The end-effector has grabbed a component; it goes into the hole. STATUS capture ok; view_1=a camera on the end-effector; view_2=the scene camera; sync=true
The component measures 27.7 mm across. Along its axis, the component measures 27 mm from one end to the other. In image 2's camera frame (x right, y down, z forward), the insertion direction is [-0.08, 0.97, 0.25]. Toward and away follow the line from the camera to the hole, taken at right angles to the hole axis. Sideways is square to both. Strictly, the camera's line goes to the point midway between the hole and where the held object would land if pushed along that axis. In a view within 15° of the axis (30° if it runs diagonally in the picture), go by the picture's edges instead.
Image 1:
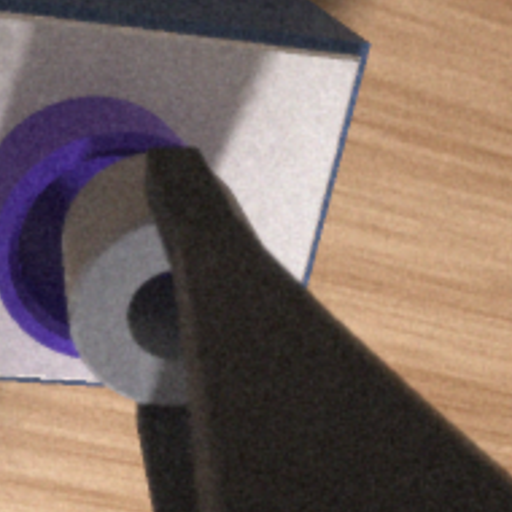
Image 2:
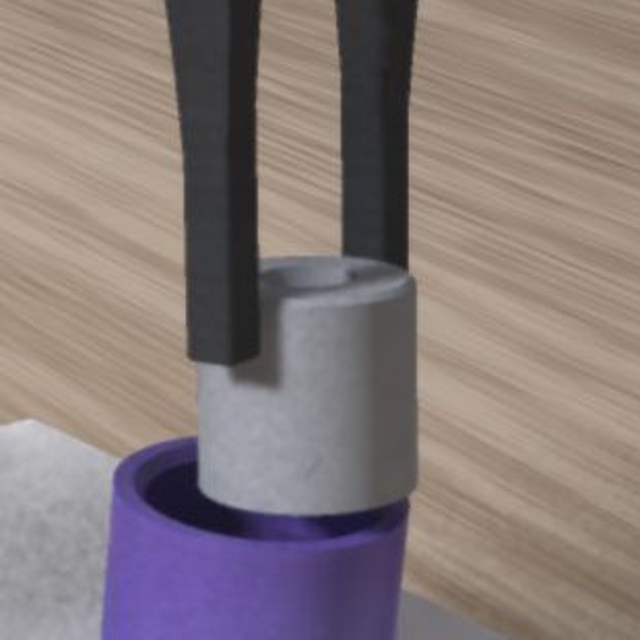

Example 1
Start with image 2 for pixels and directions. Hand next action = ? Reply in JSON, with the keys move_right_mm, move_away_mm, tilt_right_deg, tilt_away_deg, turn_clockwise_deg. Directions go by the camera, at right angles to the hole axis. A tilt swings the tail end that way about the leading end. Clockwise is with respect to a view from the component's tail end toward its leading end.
{"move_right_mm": -5.8, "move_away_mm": 1.0, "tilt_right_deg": 6, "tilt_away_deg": -5, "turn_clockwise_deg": 0}
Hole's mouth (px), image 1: [114, 251]
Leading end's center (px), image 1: [153, 240]
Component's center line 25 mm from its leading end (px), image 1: [175, 310]
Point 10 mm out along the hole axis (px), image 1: [129, 277]
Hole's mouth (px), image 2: [261, 489]
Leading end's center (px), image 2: [308, 482]
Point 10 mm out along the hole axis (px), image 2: [268, 415]
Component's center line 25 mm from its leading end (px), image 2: [305, 288]
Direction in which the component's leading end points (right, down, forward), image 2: [0.02, 0.99, 0.15]
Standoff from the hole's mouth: 0.21 cm
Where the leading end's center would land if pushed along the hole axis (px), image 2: [306, 497]
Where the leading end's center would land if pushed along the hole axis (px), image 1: [149, 235]
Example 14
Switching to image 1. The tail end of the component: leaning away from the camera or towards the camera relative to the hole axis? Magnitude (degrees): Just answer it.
Towards, 5°
